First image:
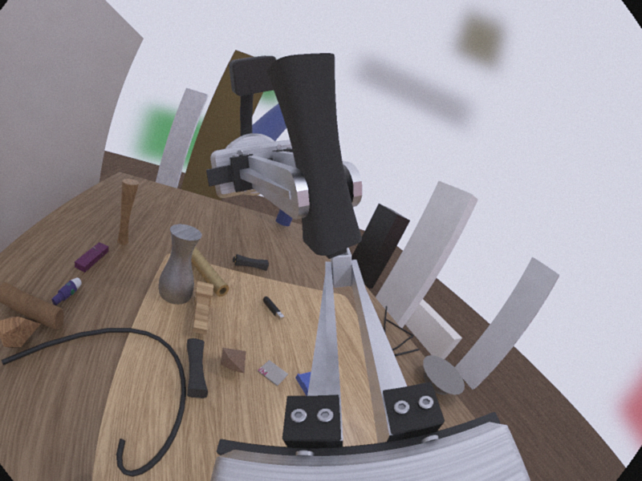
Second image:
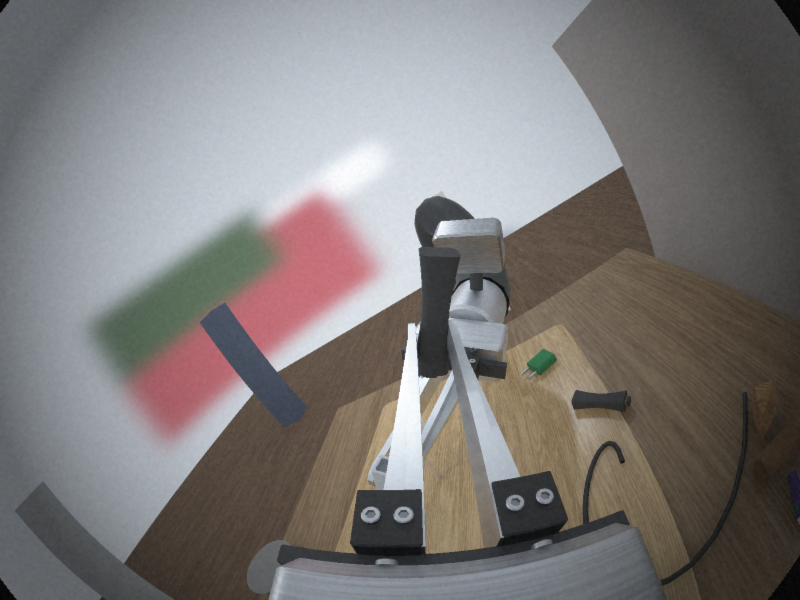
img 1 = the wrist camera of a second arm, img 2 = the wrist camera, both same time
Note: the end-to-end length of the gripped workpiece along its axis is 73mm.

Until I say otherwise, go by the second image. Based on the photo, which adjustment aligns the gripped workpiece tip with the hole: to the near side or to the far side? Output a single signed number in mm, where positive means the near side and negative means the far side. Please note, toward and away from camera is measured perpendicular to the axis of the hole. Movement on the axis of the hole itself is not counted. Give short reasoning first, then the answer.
The second image: tip at [429, 373], hole at [386, 465]
The first image: tip at [333, 251], hole at [340, 252]
Let g be the gap along the axis, d the offset away from the second image's camera, and s the offset to the right in the second image
s ≈ 29.7 mm
In the second image it looks 47.8 mm out along the axis: 0.58 g + 0.8 d - 0.12 s = 47.8
In the first image it looks 0.5 mm out along the axis: 0.89 g - 0.39 d - 0.24 s = 0.5
Solving: g = 27.9 mm, d = 44.0 mm
Answer: +44.0

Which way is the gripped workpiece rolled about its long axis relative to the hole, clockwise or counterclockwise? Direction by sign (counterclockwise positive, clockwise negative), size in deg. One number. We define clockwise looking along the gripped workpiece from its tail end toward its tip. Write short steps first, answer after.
Across its tip, its midline runs from [422, 373] to [436, 373]
Matched to the hole, that would run from [423, 372] to [436, 375]
So it's rolled about 21° counterclockwise
Answer: +21

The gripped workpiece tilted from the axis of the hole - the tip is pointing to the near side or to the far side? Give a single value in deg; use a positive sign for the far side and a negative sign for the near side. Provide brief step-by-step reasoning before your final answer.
Tip at [429, 373]
50 mm back along its center line: [436, 295]
If it were straight, that would be at [425, 296]
The difference has a component of 0.8 px to the far side
At about 0.79 px/mm, that's 0.8 / 0.79 = 1.0 mm
Its tail end leans asin(1.0 / 50) = 1° that way, so its tip points to the near side
Answer: -1

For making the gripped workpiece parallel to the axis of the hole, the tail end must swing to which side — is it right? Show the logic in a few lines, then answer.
Tip at [429, 373]
50 mm back along its center line: [436, 295]
If it were straight, that would be at [425, 296]
The difference has a component of 10.9 px right
At about 1.91 px/mm, that's 10.9 / 1.91 = 5.7 mm
Its tail end leans asin(5.7 / 50) = 7° that way, so its tip points left
Answer: no

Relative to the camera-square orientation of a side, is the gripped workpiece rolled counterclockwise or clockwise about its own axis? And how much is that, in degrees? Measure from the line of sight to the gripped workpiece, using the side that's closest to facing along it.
counterclockwise, 7°
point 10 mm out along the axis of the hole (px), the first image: [339, 238]
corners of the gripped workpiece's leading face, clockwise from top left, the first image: [320, 250], [337, 244], [347, 252], [329, 259]
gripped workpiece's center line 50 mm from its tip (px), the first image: [311, 126]
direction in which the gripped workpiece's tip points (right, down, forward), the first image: [0.18, 0.87, 0.45]
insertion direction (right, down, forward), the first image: [0.08, 0.91, 0.39]
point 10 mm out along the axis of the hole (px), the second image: [383, 455]
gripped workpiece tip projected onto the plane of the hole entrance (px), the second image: [431, 406]
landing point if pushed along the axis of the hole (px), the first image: [336, 303]
